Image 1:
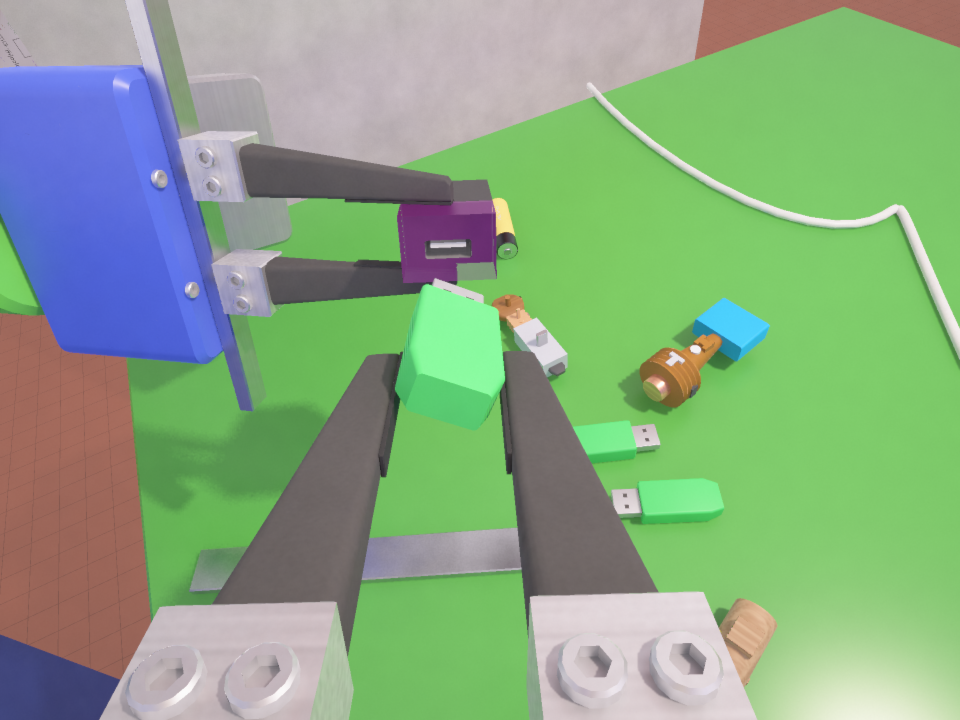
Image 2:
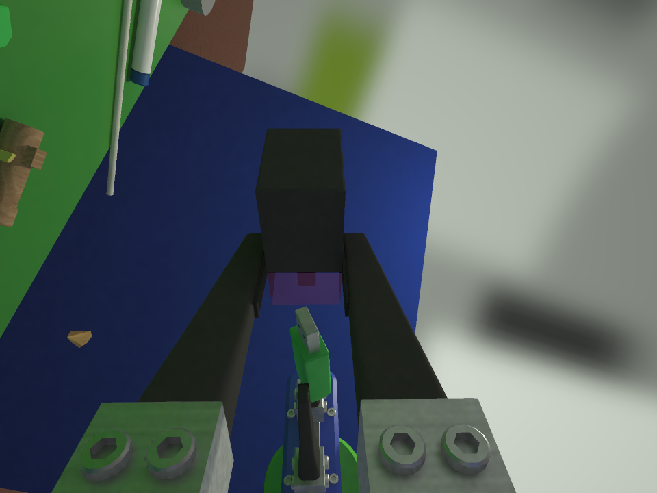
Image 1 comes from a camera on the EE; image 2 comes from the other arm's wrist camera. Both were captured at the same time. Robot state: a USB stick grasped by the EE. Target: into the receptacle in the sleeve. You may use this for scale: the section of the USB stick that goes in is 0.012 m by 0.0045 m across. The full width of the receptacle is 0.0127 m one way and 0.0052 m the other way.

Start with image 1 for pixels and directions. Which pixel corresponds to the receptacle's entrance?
(448, 249)
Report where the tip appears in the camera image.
(455, 294)
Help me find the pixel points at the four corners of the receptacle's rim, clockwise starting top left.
(424, 240), (471, 239), (471, 257), (425, 259)
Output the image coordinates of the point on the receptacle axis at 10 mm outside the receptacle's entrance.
(448, 262)
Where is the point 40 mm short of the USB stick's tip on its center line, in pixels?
(450, 381)
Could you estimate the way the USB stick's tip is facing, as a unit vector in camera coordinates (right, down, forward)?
[-0.02, -0.46, 0.89]
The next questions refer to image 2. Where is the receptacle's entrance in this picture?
(307, 269)
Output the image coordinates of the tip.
(306, 320)
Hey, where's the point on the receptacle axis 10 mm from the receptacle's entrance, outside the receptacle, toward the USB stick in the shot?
(308, 290)
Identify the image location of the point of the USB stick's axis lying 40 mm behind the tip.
(313, 378)
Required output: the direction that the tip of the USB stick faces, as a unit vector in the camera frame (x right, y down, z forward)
[-0.03, -0.74, -0.67]
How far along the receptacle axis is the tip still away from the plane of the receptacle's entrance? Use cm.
2.8 cm
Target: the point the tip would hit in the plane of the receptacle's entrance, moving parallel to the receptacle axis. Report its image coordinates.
(303, 265)
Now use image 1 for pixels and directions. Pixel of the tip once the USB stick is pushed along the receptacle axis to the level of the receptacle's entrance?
(454, 252)
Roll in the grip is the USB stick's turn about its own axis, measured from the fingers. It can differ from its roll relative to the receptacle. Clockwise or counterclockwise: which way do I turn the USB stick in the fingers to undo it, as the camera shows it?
counterclockwise
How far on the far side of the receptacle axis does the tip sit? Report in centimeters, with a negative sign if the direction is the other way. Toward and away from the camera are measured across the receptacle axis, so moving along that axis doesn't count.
0.1
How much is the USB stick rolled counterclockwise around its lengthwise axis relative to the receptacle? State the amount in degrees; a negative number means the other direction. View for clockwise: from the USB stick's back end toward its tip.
-22
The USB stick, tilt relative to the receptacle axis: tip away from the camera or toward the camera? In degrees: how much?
away, 2 degrees
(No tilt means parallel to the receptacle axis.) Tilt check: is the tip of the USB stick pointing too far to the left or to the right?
right
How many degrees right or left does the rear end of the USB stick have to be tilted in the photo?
2° right.
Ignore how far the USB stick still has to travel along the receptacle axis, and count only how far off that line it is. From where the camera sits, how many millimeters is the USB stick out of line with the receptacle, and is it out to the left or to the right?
2 mm, to the right
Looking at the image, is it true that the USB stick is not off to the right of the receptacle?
No
